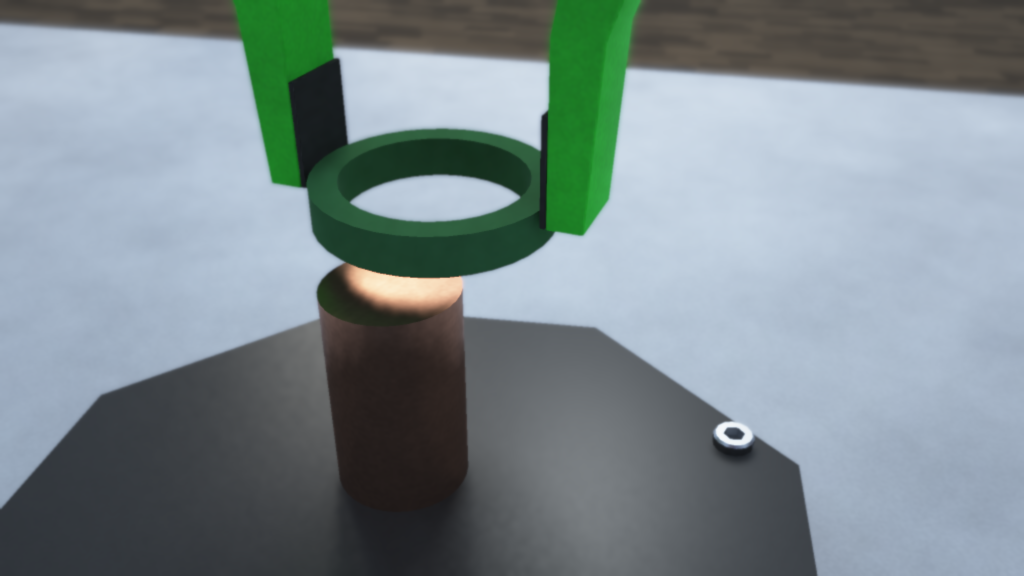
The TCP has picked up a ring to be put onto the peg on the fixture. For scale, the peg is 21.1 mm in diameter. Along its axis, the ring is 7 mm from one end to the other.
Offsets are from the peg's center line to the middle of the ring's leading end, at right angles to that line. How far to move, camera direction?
15.1 mm toward the camera.
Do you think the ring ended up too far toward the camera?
No
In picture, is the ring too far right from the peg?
Yes
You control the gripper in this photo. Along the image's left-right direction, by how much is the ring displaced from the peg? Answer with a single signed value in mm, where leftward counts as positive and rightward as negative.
-7.6 mm
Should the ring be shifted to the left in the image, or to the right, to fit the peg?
It should be shifted to the left.
